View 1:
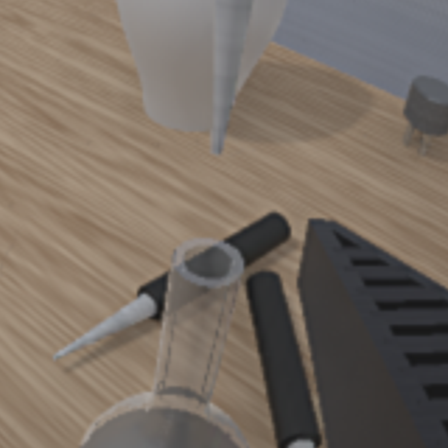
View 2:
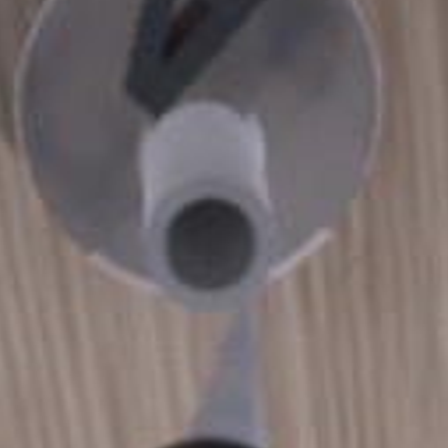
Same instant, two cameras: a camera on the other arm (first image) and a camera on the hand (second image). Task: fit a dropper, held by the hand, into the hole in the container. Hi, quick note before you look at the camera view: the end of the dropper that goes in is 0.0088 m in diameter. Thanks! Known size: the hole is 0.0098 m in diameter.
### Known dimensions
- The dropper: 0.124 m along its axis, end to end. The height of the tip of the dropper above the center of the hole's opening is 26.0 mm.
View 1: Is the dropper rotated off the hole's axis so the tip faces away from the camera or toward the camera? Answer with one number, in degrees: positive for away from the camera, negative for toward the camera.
-8
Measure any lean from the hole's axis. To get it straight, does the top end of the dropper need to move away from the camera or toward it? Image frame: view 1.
Toward
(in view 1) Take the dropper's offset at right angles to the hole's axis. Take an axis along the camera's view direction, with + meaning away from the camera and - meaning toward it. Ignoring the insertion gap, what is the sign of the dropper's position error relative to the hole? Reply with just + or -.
-
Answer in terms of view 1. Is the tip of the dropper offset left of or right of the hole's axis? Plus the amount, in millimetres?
left, 1.9 mm
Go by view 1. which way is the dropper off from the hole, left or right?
left
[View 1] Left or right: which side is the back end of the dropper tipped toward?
Left
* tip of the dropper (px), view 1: (216, 152)
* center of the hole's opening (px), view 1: (208, 261)
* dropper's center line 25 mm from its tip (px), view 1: (233, 7)
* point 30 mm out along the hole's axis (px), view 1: (231, 128)
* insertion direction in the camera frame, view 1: [-0.06, 0.82, 0.57]
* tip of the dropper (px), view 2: (244, 309)
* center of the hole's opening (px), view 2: (209, 245)
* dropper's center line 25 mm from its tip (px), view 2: (227, 420)
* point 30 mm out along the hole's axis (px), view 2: (216, 319)
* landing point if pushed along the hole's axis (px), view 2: (235, 246)
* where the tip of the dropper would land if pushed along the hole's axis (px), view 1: (197, 266)
